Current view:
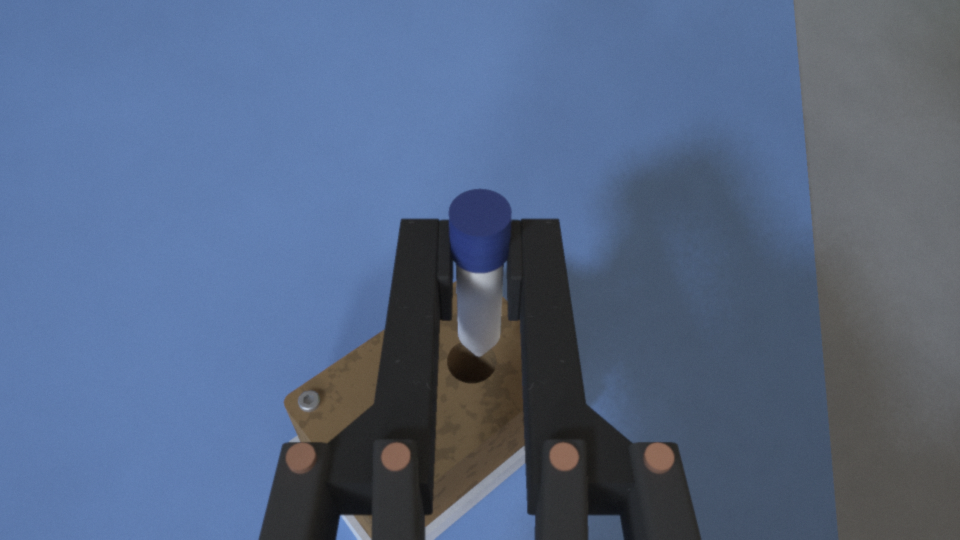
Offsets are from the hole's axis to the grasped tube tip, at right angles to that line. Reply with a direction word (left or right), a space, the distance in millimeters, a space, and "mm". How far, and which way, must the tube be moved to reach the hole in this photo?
left 2 mm

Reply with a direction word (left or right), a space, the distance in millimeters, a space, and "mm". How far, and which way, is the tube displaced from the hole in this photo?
right 2 mm

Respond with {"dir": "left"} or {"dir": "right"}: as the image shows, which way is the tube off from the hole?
{"dir": "right"}

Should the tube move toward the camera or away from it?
away

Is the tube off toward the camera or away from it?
toward

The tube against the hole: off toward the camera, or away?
toward the camera
